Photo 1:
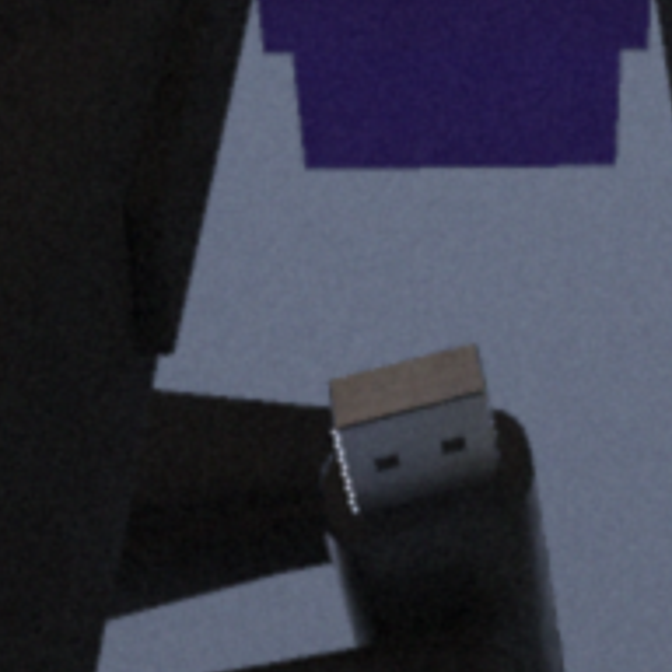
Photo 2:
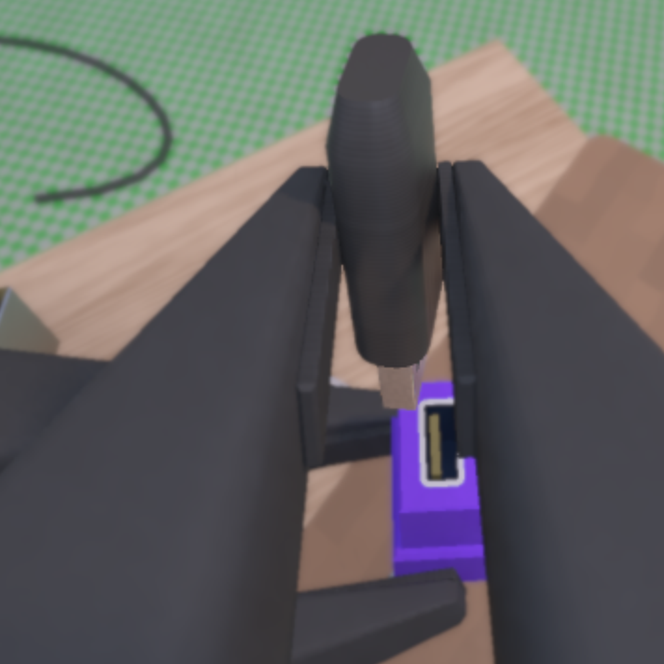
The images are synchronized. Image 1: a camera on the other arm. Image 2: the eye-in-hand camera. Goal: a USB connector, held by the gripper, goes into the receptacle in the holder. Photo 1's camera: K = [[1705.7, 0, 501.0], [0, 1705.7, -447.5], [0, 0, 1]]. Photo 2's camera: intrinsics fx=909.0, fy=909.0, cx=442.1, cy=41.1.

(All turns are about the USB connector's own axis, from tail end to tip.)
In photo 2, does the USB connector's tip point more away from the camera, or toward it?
Away
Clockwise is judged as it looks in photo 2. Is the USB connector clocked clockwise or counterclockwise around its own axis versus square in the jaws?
Clockwise
